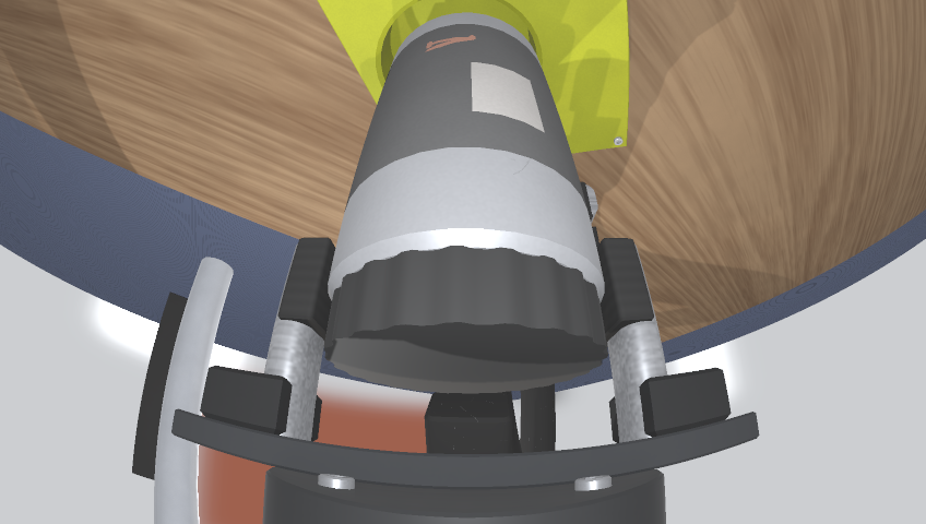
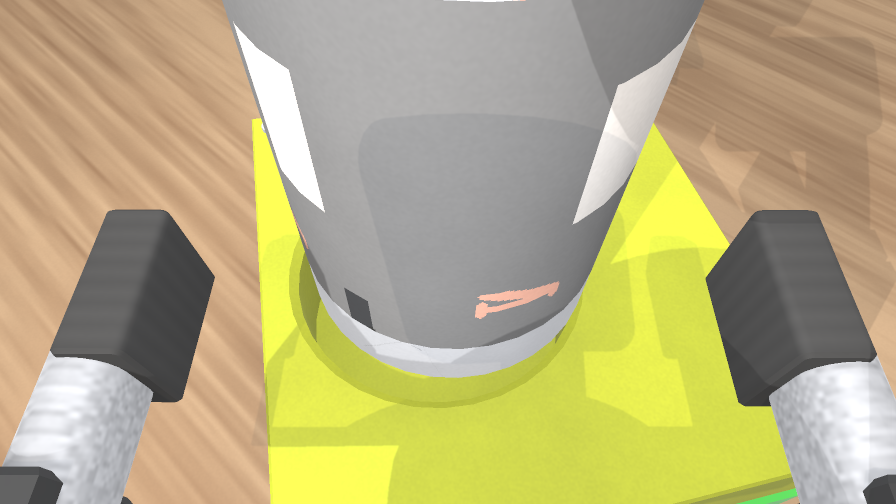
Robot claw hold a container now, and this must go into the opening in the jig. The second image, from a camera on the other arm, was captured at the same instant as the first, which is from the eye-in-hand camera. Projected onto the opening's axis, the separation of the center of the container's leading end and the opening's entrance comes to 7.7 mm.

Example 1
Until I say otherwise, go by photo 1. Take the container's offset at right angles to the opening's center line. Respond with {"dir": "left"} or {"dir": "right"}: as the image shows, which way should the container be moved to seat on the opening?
{"dir": "left"}

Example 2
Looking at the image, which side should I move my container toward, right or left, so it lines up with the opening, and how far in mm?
Left, 3.1 mm

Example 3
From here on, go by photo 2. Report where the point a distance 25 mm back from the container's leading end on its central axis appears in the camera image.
(452, 183)

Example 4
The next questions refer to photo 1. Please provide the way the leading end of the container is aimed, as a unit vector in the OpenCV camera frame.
[0.01, -0.86, 0.52]

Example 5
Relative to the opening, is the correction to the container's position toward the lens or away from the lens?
Toward the lens

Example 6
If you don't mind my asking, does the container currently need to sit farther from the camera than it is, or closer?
closer

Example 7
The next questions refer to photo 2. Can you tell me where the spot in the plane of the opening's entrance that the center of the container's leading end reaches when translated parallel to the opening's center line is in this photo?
(449, 273)

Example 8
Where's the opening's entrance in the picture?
(437, 265)

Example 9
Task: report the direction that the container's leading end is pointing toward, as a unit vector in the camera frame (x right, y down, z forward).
[-0.02, 0.57, 0.82]

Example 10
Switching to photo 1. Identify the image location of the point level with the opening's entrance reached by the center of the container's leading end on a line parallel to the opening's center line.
(466, 71)

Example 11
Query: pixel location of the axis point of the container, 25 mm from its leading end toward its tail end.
(466, 111)

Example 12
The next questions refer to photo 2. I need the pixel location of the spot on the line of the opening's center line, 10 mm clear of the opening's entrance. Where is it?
(437, 241)

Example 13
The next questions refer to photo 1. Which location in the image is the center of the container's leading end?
(466, 79)

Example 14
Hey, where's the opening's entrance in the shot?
(458, 66)

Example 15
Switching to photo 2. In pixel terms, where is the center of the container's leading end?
(449, 255)

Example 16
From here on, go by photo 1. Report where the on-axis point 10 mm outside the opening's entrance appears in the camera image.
(458, 77)
